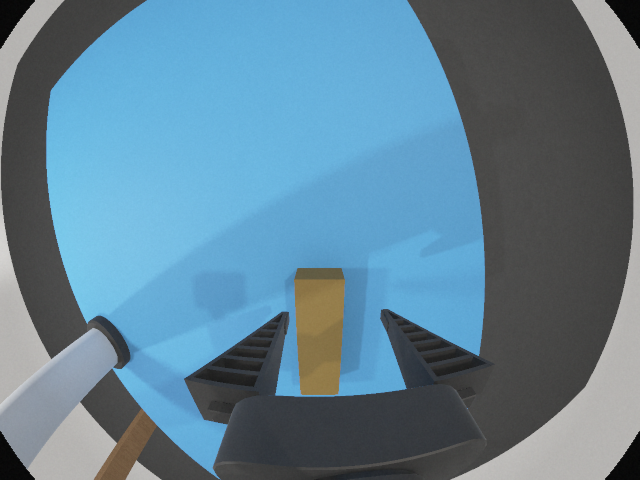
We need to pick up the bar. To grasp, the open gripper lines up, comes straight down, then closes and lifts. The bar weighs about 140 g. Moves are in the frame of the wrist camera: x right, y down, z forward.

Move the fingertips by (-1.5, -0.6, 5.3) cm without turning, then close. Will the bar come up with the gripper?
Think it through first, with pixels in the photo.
Open fingertips: (280, 291) and (350, 290)
Their height above the table: 0.9 cm
Way in: clear.
The fingers overlap it by 2.0 cm from their tips.
Width at the pads: 3.9 cm
Once gripped, the pads press on it head-on.
Weight: about 140 g
Center of mass: (319, 338), 4.8 cm horizontally from the middle of where it's gripped
The pads can hold that.
Answer: Yes.

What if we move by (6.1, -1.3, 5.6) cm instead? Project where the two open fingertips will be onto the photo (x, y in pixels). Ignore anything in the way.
(363, 282) and (425, 279)

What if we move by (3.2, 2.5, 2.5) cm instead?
(333, 336) and (407, 330)

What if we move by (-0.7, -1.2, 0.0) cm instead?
(278, 299) and (371, 297)
